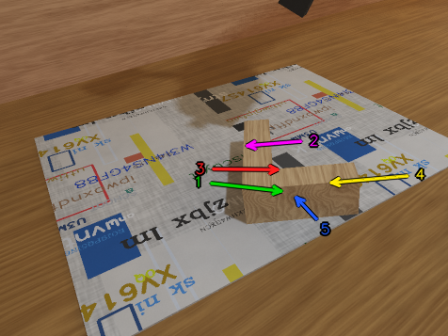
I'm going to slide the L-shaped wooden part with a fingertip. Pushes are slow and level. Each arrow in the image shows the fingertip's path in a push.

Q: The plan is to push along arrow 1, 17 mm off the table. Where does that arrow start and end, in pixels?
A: From (211, 183) to (280, 191)

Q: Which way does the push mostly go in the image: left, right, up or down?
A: right

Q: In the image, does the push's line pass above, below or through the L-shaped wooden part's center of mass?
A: Below it

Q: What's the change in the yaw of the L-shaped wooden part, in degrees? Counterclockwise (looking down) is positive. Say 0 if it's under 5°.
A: 34
